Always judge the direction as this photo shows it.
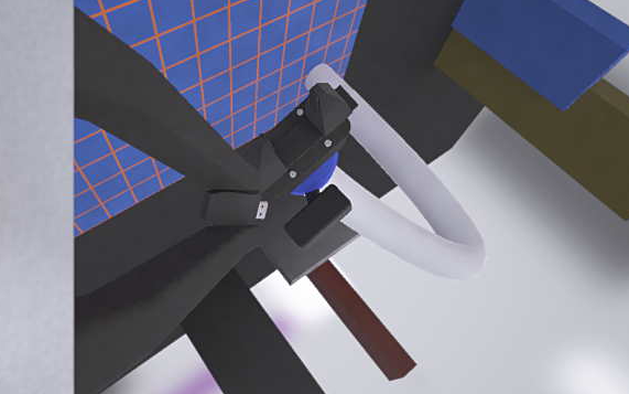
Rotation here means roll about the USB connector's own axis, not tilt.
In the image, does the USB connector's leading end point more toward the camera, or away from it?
Away

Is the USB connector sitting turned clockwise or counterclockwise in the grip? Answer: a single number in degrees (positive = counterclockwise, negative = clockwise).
-16.5
